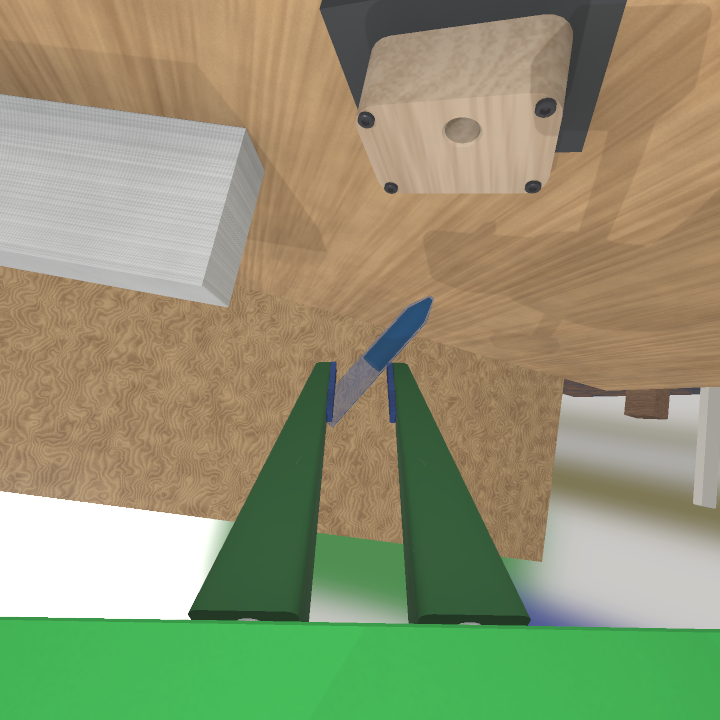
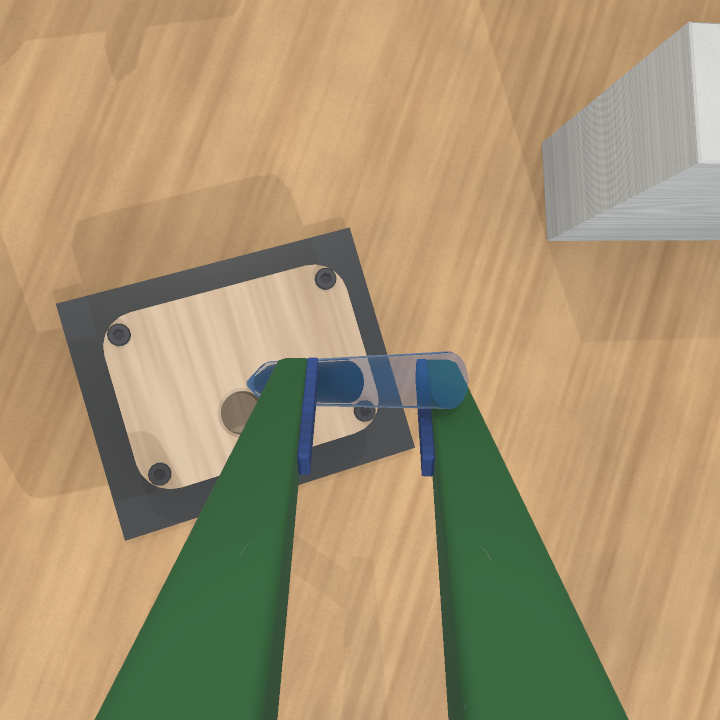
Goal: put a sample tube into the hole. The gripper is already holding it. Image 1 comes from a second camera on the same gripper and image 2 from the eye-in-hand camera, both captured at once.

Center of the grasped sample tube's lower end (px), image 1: (431, 297)
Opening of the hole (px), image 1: (462, 132)
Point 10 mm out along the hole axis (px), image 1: (457, 157)
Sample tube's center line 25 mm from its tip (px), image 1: (385, 348)
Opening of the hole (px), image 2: (243, 412)
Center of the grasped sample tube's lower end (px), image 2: (251, 383)
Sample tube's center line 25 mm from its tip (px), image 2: (323, 382)
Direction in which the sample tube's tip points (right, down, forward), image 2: [-0.65, 0.03, 0.76]
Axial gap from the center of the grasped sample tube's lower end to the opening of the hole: 61.9 mm
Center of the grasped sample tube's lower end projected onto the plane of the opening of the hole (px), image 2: (241, 391)
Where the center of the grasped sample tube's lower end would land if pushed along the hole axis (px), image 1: (459, 145)
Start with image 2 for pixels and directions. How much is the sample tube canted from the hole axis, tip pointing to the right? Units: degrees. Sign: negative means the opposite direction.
-30.3
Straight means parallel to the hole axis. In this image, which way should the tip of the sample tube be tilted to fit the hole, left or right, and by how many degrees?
Right, 30.3 degrees
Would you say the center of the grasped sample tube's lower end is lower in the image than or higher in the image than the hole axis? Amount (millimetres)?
6.3 mm higher
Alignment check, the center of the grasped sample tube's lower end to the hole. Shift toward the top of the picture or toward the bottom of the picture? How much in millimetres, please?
6.3 mm down
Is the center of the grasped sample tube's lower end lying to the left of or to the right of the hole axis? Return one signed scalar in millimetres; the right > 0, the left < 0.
-0.5
